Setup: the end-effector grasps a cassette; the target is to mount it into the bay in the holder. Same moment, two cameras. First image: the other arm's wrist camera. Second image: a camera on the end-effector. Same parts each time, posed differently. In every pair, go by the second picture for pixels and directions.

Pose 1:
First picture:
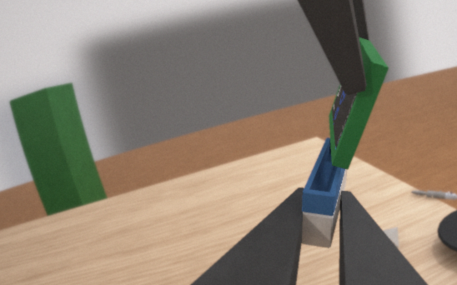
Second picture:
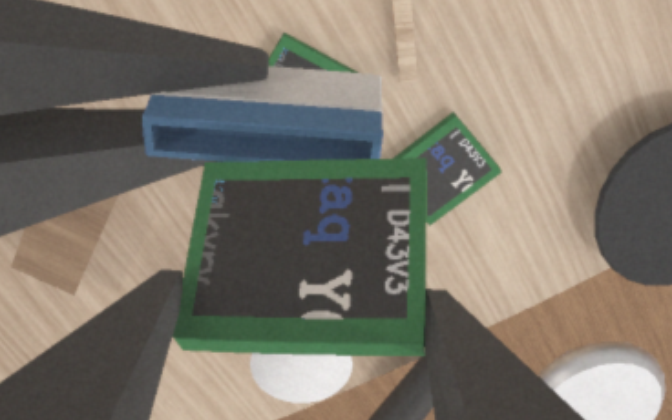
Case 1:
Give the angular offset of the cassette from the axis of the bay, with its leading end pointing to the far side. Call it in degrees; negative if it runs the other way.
-15

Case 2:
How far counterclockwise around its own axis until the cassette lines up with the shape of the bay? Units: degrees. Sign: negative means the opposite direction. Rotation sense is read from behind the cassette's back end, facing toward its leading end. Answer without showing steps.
-11

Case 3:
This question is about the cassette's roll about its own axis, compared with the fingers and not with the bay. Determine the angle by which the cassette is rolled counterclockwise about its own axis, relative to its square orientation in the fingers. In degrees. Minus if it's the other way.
+11

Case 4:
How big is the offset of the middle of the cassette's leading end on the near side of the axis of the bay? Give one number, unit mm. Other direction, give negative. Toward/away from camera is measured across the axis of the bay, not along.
-0.3

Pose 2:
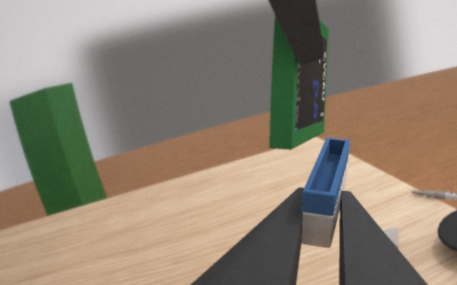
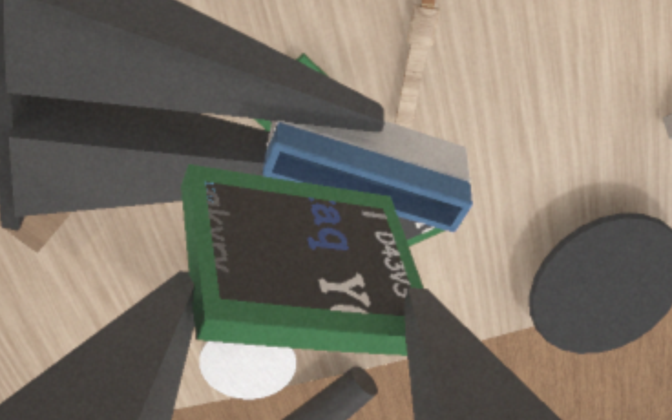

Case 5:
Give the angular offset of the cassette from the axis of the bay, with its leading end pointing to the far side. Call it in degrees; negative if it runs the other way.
-1

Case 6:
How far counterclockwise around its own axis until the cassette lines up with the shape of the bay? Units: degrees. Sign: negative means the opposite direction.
+2

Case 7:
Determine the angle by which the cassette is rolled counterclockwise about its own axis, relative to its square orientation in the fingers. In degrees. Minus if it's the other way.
-17

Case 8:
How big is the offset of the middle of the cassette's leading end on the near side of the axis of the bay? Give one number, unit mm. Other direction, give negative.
+13.1

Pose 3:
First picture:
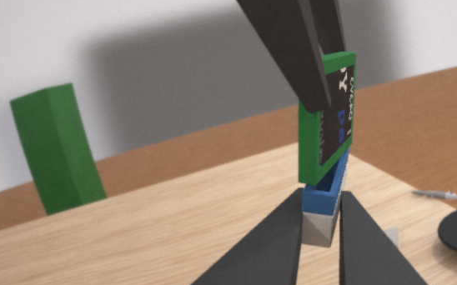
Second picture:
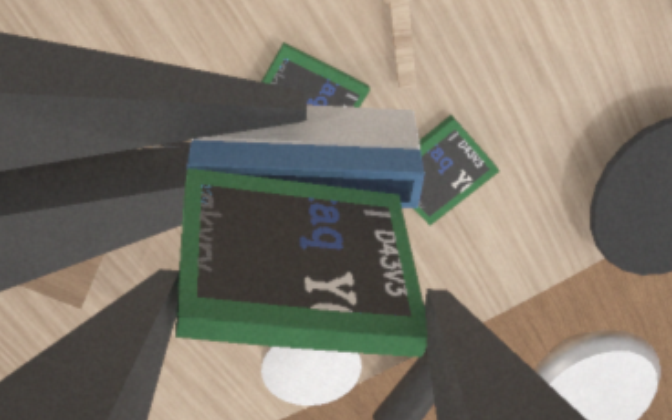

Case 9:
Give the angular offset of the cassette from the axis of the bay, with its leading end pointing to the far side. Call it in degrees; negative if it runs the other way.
+3

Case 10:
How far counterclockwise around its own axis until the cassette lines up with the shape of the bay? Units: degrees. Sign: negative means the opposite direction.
+10

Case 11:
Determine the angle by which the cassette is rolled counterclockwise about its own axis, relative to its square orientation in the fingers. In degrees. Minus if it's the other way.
-9

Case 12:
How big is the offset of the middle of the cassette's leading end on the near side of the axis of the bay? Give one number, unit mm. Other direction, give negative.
+0.2

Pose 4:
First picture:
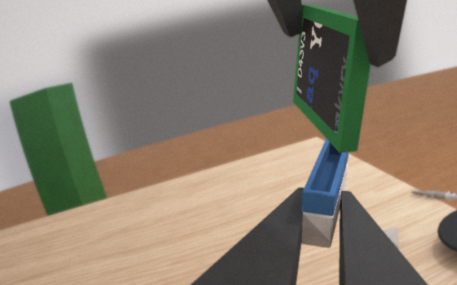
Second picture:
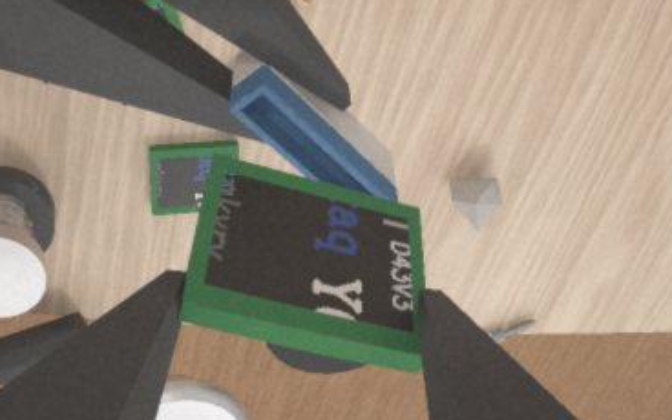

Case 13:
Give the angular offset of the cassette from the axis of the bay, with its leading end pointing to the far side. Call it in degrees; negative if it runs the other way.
0

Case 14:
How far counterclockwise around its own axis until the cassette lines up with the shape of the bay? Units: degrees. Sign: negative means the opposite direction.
-32

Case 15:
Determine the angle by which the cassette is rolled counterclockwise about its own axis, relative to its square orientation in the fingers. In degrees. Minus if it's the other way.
-14

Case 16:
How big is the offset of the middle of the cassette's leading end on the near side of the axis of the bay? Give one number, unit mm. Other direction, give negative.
+7.3

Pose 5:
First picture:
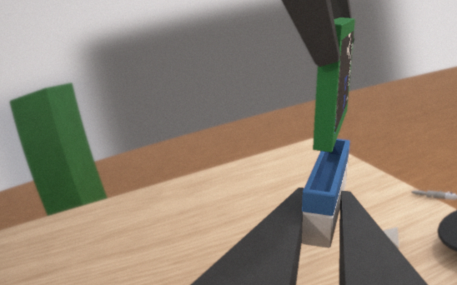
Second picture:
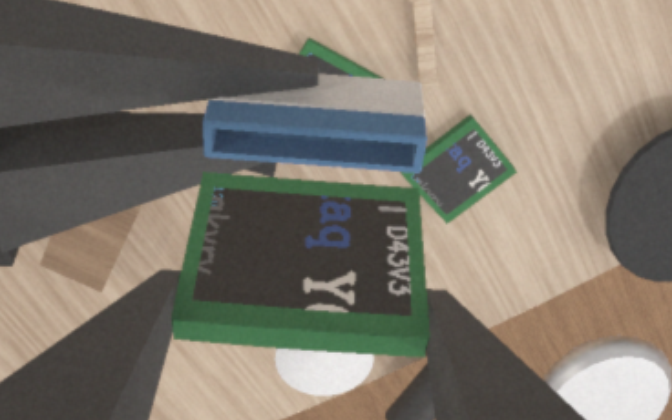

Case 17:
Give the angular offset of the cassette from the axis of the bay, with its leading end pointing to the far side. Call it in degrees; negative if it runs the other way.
0

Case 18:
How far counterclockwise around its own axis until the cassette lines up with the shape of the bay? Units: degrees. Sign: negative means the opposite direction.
0

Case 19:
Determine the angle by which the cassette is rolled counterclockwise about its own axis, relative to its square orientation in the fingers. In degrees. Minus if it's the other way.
0

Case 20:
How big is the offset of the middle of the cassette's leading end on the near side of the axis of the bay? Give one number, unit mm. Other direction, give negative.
0.0
